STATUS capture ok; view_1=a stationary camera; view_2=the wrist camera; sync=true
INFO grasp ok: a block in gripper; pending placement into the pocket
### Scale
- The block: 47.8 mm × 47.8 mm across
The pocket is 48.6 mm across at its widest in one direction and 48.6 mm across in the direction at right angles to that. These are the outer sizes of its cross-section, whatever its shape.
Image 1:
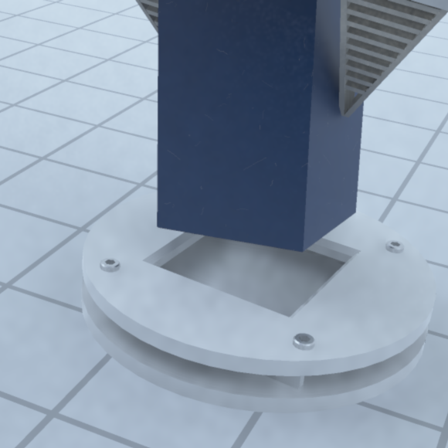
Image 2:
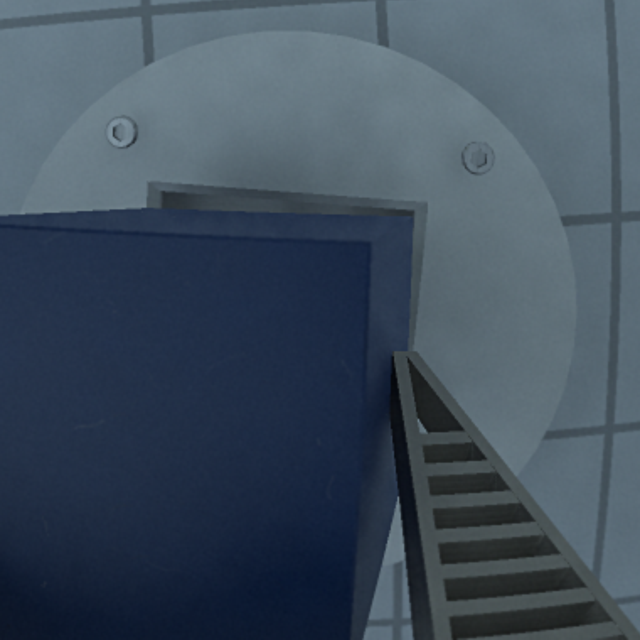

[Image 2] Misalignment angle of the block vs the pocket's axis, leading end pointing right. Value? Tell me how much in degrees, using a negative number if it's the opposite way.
9.6
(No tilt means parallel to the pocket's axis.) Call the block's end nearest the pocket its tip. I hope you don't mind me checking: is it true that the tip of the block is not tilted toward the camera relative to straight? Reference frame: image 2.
Yes
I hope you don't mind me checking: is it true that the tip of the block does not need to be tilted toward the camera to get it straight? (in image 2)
No
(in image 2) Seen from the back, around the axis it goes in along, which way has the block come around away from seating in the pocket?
Counterclockwise
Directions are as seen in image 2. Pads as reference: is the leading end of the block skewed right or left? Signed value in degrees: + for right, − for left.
13.7
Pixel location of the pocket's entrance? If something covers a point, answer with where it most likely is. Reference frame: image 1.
(254, 255)
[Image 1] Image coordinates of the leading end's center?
(259, 220)
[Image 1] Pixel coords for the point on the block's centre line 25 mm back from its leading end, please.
(262, 143)
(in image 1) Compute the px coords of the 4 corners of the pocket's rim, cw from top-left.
(150, 260), (226, 208), (353, 251), (288, 313)
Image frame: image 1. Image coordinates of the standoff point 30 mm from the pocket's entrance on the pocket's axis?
(265, 170)
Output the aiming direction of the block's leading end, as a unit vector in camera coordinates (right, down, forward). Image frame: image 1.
[-0.01, 0.96, 0.29]
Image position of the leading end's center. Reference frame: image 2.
(272, 347)
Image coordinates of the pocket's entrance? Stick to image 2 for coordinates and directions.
(277, 328)
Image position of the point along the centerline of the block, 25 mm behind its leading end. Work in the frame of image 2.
(236, 377)
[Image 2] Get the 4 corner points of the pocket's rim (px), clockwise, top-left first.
(157, 192), (416, 212), (390, 453), (147, 430)
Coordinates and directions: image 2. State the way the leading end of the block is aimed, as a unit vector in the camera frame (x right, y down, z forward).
[0.24, 0.04, 0.97]
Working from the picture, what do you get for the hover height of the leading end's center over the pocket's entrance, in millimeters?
13
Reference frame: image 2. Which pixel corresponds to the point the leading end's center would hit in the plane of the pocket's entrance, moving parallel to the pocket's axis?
(277, 327)
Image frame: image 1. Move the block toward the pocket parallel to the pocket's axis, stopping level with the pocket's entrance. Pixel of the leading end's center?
(255, 255)
